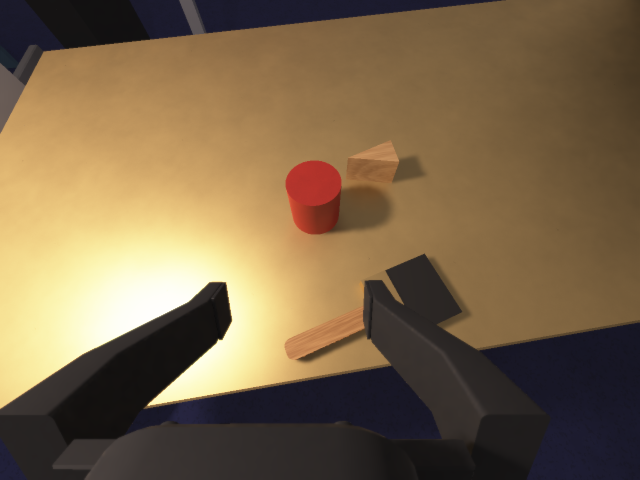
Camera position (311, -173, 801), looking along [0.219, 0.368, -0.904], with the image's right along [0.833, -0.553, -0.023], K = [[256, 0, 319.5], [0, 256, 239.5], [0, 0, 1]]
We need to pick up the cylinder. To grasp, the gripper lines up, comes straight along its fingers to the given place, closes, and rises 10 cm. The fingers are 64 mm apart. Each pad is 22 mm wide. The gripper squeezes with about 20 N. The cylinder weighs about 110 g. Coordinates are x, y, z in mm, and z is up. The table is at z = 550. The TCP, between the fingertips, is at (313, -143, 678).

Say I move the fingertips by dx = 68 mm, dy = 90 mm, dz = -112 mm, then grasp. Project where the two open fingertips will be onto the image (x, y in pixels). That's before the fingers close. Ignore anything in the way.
(288, 217) and (348, 216)

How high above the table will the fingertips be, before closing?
16 mm

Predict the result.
It's held firmly, and lifts cleanly.
